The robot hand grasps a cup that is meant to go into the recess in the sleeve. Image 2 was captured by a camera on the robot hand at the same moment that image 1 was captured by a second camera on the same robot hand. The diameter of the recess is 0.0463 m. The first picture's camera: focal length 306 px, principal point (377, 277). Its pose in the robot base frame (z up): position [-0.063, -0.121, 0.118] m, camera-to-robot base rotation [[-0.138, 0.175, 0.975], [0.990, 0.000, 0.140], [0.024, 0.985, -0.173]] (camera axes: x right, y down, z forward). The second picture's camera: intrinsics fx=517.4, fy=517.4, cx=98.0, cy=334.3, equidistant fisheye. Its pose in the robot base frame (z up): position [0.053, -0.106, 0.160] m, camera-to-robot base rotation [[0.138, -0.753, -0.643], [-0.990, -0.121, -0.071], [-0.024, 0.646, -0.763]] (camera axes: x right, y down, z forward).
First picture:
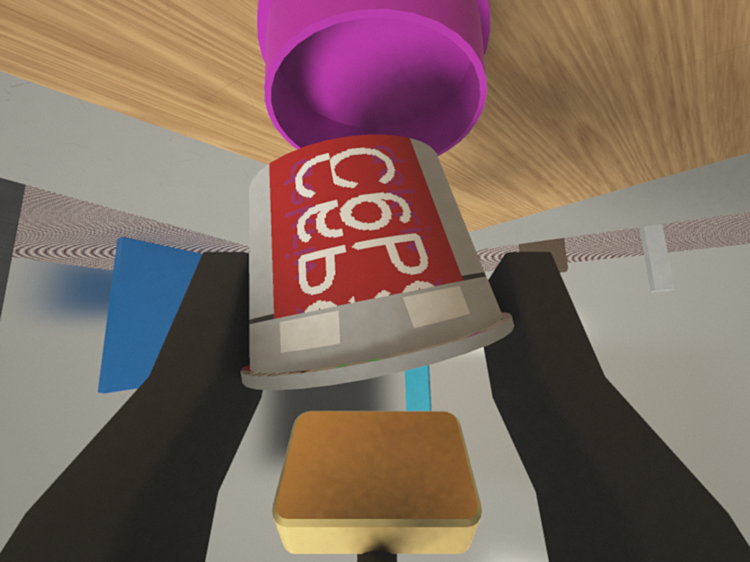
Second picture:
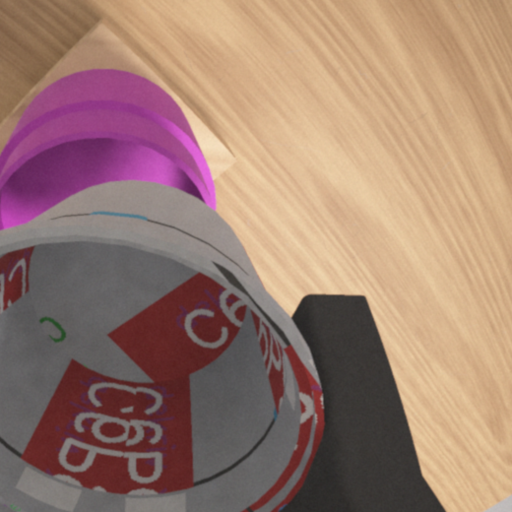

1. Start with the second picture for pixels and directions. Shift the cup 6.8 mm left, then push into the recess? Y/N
No. Swing the cup's tail end 10 degrees right and 6 degrees to the far side, pivoting on its leading end. Then make that move, and push it straight in.
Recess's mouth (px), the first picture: (375, 117)
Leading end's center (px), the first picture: (347, 187)
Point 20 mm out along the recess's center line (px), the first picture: (377, 198)
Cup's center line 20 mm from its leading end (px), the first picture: (364, 274)
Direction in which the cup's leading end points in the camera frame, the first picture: [-0.20, -0.98, 0.07]
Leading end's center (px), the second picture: (136, 292)
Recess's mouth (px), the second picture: (99, 245)
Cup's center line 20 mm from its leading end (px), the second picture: (117, 360)
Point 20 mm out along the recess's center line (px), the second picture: (97, 304)
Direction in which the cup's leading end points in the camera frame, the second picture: [0.20, -0.56, 0.81]
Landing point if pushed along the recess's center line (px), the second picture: (133, 244)
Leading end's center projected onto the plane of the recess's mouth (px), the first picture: (346, 119)
